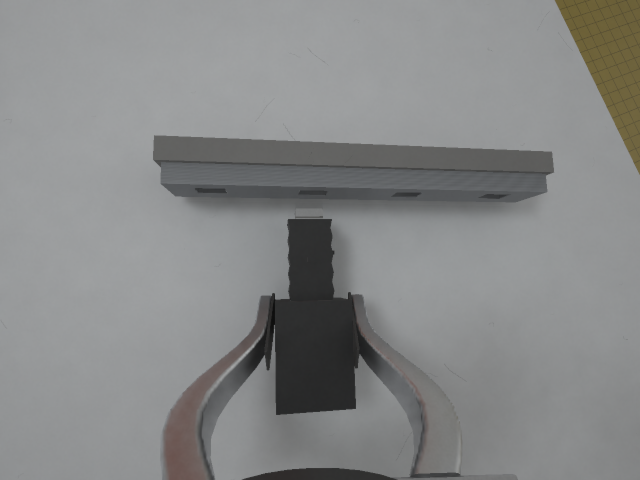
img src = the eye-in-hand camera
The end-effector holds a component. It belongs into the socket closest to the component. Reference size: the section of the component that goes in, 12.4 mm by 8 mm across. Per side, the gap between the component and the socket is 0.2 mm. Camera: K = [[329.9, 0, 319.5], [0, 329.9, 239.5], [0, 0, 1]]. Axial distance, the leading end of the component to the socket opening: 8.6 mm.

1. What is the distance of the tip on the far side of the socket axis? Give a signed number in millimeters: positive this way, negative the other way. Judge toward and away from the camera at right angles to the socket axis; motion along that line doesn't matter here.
-1.0
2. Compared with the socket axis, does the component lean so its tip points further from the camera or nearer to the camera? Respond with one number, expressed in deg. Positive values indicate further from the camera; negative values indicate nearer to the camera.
0.6
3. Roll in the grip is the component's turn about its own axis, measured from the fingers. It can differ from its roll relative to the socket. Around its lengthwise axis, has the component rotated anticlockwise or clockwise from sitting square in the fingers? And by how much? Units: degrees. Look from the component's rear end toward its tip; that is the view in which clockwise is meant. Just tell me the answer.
5.5 degrees clockwise
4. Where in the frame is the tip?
(308, 210)
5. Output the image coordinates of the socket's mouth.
(313, 193)
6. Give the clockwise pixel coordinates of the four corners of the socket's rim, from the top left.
(300, 190), (327, 190), (325, 195), (298, 195)
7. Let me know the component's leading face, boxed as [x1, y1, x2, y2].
[295, 208, 322, 212]
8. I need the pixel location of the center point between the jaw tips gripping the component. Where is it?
(311, 301)
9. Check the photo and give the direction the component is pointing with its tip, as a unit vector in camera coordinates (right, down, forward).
[-0.03, -0.99, 0.13]
